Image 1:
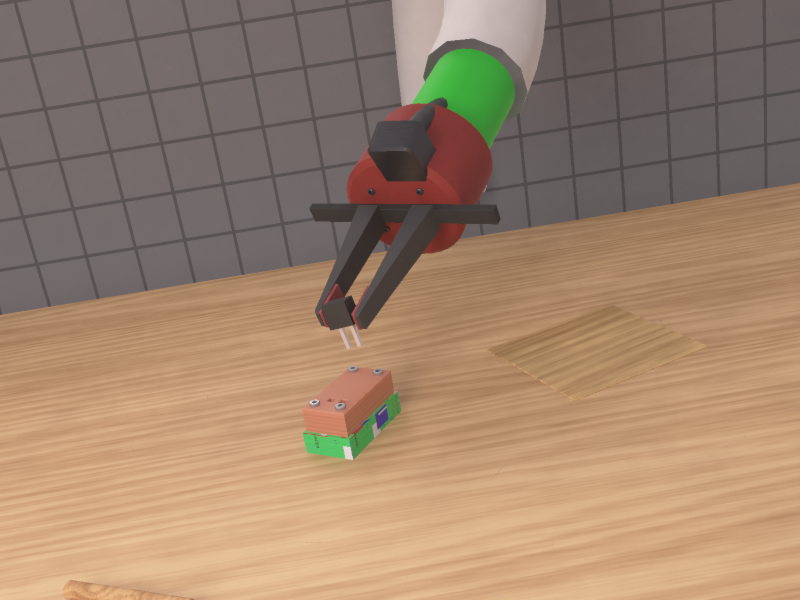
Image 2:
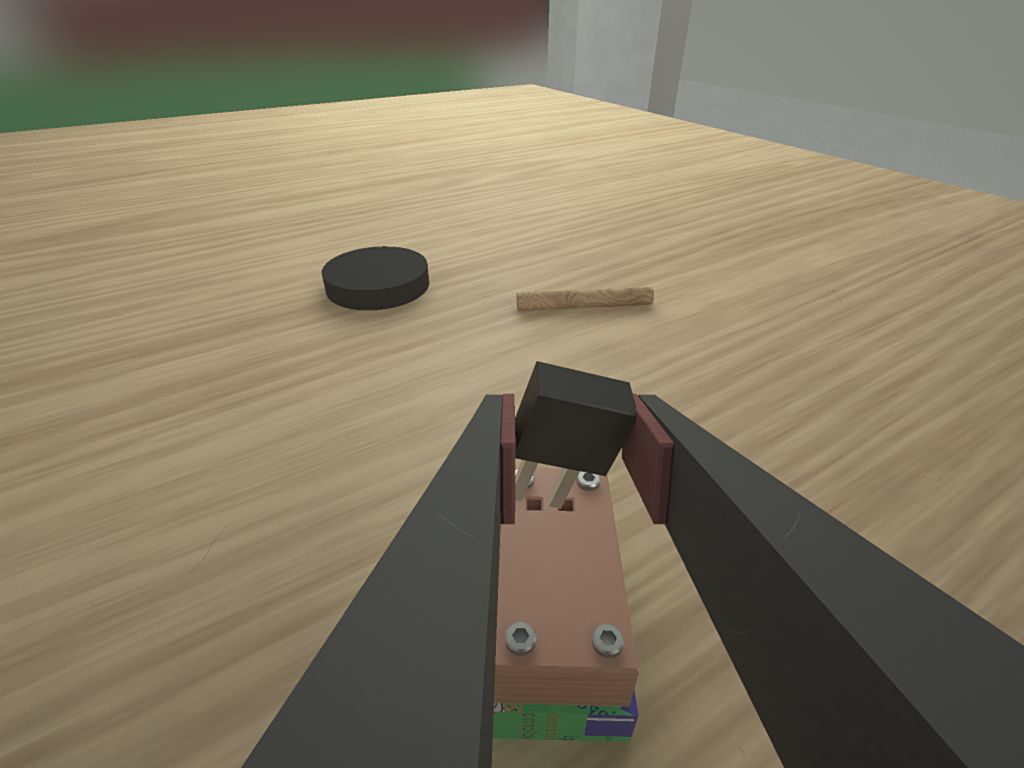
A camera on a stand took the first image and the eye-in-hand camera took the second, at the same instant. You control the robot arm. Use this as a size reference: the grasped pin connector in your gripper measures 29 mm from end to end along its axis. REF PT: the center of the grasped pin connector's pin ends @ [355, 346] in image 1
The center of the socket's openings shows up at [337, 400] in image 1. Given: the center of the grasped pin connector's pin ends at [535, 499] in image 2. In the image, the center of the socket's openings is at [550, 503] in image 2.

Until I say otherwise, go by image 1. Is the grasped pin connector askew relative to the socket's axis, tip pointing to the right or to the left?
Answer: right

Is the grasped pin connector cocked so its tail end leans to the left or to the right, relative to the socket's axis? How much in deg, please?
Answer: left, 12°

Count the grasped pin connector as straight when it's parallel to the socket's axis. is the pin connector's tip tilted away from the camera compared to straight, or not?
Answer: no

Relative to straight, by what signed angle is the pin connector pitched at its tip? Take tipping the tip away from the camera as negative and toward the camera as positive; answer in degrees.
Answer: +10°

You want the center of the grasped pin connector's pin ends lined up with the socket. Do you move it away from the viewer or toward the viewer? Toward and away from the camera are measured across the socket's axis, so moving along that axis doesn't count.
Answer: toward

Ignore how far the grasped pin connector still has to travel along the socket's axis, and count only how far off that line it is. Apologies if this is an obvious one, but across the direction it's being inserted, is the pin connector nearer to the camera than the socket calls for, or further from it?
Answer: further

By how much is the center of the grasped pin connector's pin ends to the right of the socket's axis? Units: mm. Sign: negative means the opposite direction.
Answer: 15.6

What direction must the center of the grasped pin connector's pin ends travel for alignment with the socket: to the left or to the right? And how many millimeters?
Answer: left, 15.6 mm
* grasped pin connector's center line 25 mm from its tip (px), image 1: [338, 307]
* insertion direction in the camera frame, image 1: [0.14, 0.92, 0.37]
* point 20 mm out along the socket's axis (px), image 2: [553, 445]
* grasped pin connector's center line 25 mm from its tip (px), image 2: [578, 405]
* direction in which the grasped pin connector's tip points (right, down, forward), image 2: [-0.27, 0.76, 0.59]
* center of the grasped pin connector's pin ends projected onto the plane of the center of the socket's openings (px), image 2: [532, 574]
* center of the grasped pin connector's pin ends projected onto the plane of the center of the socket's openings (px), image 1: [361, 384]

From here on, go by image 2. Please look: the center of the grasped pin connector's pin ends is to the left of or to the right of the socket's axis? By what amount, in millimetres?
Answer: left, 3.3 mm
